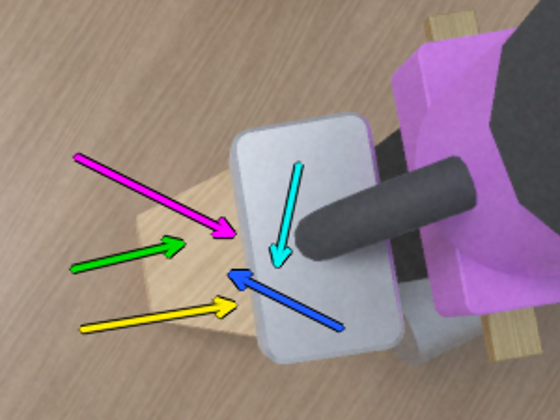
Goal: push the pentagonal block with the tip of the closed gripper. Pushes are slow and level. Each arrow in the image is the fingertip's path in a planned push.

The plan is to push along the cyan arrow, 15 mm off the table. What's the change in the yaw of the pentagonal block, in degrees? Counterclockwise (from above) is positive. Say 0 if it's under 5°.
-36
